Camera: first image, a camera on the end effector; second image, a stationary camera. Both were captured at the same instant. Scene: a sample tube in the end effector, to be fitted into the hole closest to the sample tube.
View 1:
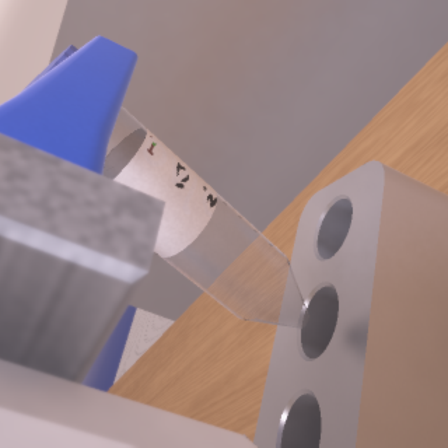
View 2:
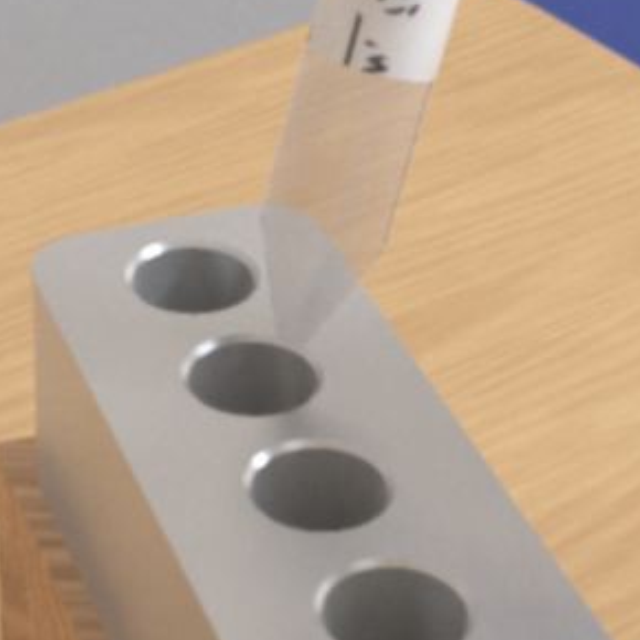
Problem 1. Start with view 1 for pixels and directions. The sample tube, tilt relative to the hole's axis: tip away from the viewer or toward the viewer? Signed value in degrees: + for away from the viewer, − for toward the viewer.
+15

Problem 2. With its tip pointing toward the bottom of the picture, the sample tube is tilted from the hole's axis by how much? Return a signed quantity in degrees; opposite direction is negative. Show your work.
Tip at (301, 319)
50 mm back along its center line: (177, 214)
If it were straight, that would be at (137, 256)
The difference has a component of 52.0 px toward the top of the picture
At about 4.11 px/mm, that's 52.0 / 4.11 = 12.7 mm
Its back end leans asin(12.7 / 50) = 15° that way, so its tip points toward the bottom of the picture
Answer: +15

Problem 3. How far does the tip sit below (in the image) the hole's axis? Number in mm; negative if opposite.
+1.4

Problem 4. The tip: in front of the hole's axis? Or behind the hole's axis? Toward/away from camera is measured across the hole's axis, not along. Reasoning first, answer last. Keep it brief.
View 1: tip at (301, 319), hole at (316, 320)
View 2: tip at (292, 338), hole at (252, 374)
Let g be the gap along the axis, d the offset away from view 1's camera, and s the offset downward in view 1
s ≈ 1.4 mm
In view 1 it looks 3.9 mm out along the axis: 0.88 g + 0.47 d = 3.9
In view 2 it looks 6.2 mm across the axis (right is positive): -1.0 d + 0.1 s = 6.2
Solving: g = 7.7 mm, d = -6.1 mm
Answer: In front
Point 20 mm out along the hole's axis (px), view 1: (257, 297)
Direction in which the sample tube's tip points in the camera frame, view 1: [0.65, 0.67, 0.37]
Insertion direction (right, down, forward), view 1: [0.88, 0.42, 0.23]
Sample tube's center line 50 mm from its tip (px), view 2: (376, 41)
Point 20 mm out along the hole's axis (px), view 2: (255, 270)
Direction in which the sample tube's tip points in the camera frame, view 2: [-0.24, 0.93, 0.27]
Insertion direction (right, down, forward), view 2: [0.00, 0.85, 0.53]
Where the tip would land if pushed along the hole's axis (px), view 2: (290, 378)
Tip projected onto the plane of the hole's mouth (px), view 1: (324, 328)
